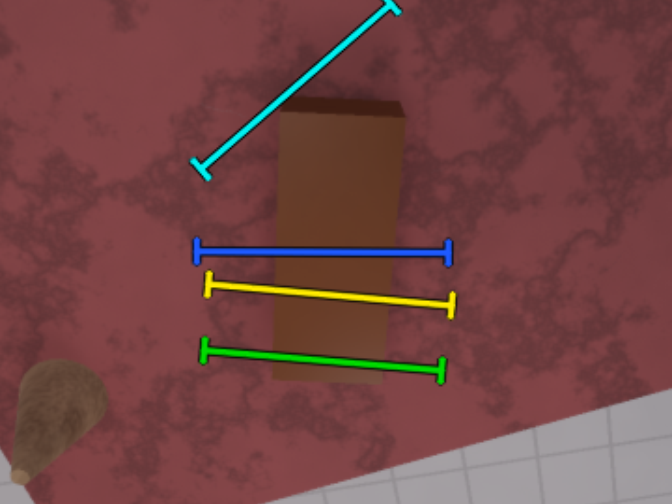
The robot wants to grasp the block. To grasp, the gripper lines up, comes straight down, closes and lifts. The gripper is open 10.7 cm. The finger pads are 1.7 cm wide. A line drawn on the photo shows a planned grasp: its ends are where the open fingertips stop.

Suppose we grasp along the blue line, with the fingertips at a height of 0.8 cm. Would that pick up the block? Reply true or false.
true
